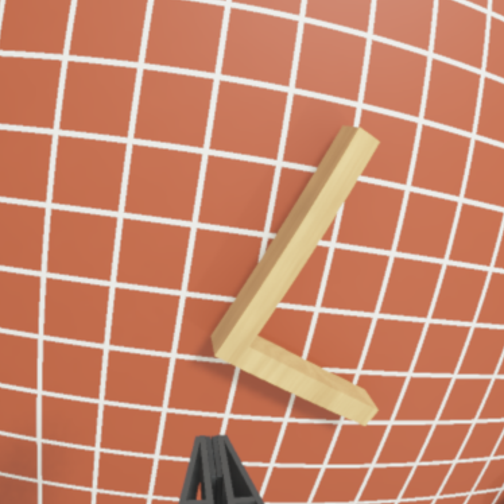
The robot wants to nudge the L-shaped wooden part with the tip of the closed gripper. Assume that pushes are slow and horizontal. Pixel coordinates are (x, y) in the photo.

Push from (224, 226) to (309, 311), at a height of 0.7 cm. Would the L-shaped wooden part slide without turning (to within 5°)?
Yes
